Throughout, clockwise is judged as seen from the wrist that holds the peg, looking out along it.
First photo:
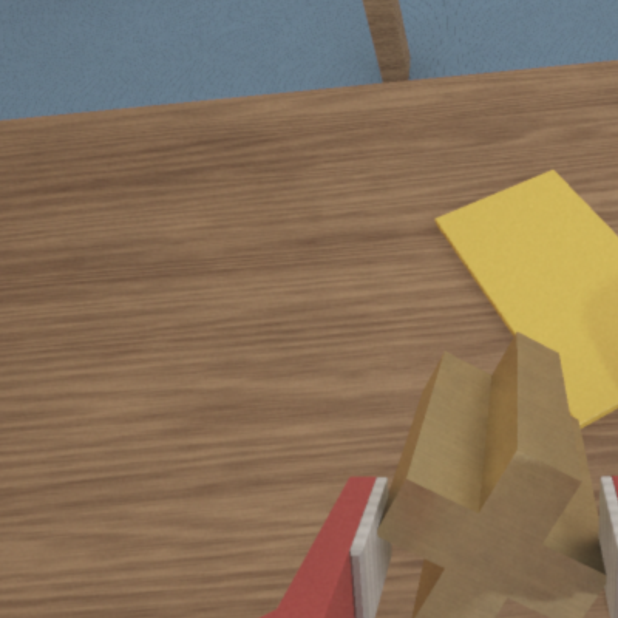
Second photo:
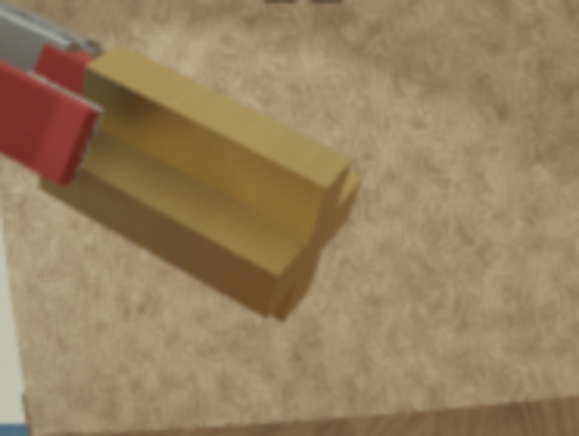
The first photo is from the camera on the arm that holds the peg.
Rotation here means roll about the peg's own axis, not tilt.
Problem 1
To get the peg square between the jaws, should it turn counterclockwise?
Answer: yes
